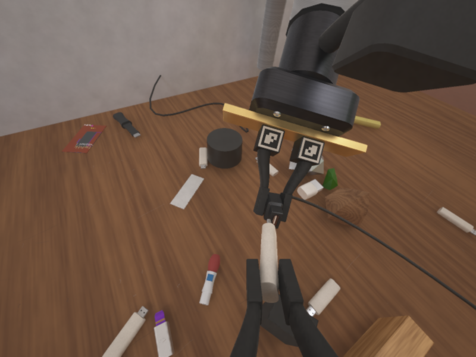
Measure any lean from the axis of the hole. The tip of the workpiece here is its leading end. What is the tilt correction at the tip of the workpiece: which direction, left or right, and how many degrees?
Left, 6°
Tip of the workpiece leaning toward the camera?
No
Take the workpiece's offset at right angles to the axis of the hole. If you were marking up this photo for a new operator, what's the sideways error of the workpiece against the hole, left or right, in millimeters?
Left, 4 mm
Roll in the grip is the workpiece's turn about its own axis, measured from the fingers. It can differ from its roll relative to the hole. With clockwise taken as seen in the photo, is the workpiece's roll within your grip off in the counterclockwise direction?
Yes
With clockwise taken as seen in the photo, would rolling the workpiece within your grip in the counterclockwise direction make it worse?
Yes
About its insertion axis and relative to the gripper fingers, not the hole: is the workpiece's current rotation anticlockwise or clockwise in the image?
anticlockwise
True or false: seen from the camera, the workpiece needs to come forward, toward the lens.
False
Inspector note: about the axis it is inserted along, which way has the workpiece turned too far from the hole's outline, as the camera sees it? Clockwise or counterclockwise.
counterclockwise
